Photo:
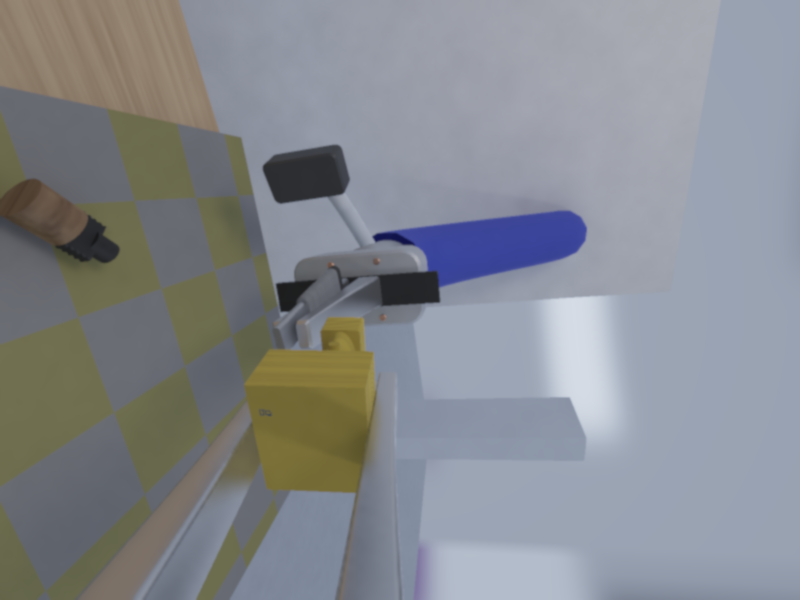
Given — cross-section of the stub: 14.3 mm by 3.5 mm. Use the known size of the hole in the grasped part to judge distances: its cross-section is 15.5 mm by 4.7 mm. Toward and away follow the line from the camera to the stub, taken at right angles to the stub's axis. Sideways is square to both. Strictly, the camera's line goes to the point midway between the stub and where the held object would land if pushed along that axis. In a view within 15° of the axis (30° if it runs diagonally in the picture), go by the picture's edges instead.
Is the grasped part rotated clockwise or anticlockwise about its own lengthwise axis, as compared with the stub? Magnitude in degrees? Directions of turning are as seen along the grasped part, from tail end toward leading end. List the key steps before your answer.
Across its leading end, its midline runs from (329, 344) to (365, 345)
Matched to the stub, that would run from (330, 346) to (365, 343)
So it's rolled about 7° clockwise
Answer: clockwise, 7°
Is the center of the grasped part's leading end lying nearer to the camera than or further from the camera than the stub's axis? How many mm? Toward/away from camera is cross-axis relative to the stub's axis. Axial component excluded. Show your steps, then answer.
Leading end at (347, 344), stub at (279, 342)
Gap along the axis ≈ 0.9 mm
Pushed straight on, it lands at (348, 343)
Its miss has a component of 38.3 px nearer to the camera
Scale that way ≈ 1.95 px/mm
Offset = 38.3 / 1.95 = 19.6 mm
Answer: nearer, 19.6 mm
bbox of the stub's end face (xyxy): [271, 327, 287, 357]
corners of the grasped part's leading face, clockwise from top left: (326, 316), (363, 317), (366, 371), (332, 370)
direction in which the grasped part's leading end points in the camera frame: [0.06, -0.40, 0.91]
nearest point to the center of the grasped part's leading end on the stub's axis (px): (278, 343)
